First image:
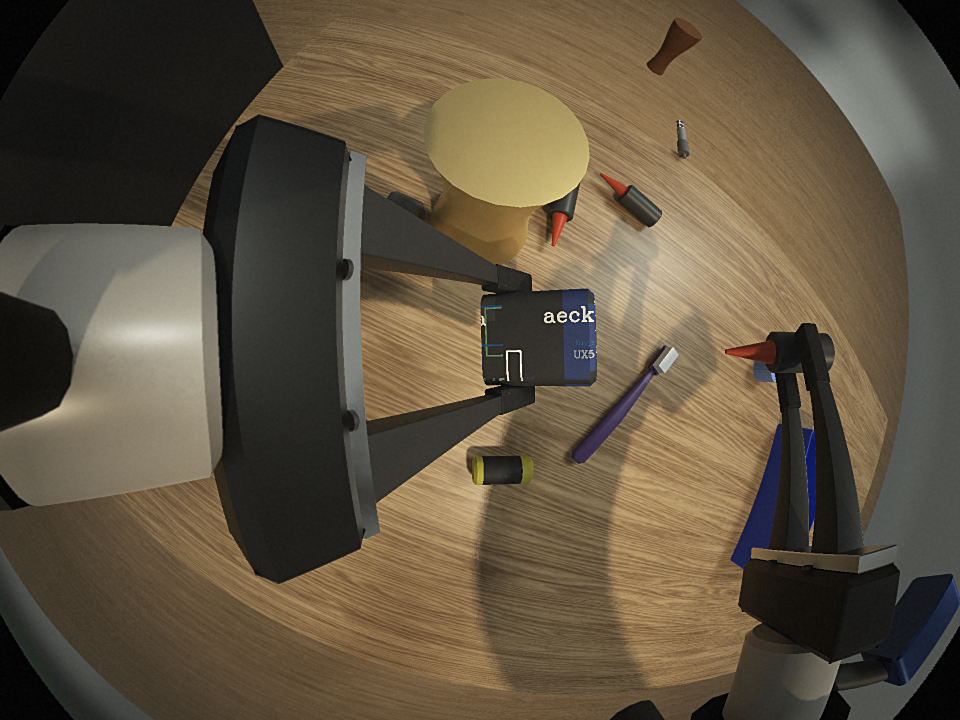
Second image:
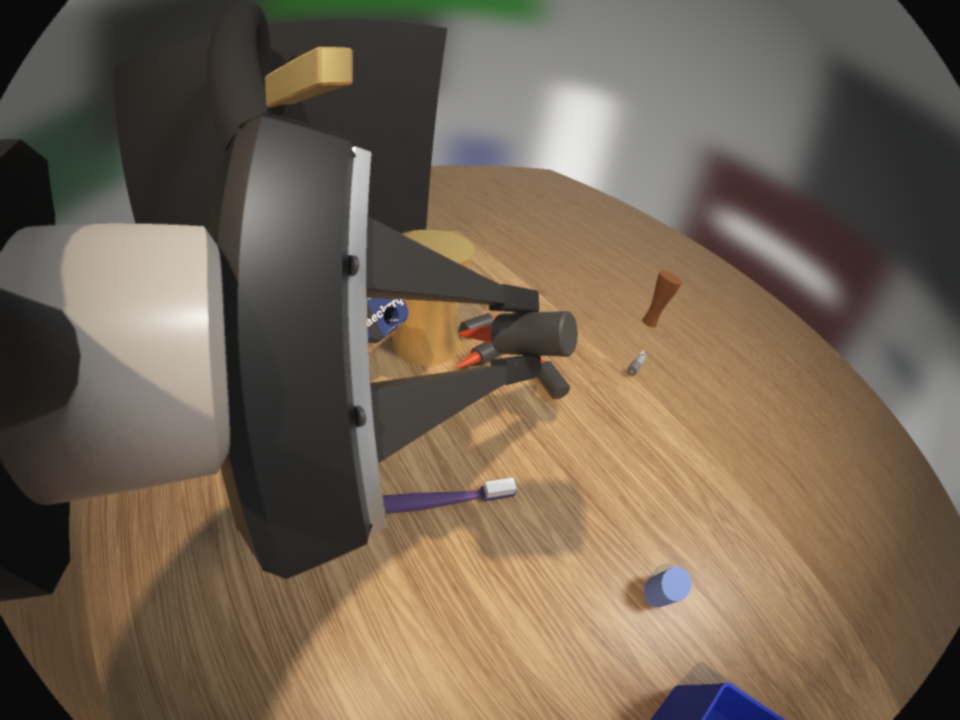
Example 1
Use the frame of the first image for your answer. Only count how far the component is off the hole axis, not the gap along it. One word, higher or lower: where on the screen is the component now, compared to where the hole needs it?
lower

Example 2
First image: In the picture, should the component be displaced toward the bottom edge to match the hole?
No

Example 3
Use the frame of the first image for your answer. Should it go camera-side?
Yes.

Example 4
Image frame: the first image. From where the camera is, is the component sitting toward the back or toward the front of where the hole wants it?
back

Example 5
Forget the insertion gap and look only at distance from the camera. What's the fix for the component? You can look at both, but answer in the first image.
Move it toward the camera.

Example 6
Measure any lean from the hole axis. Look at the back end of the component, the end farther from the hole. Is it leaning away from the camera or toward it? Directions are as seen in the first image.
Toward it

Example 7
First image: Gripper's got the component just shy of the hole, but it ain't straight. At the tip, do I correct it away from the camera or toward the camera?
Toward
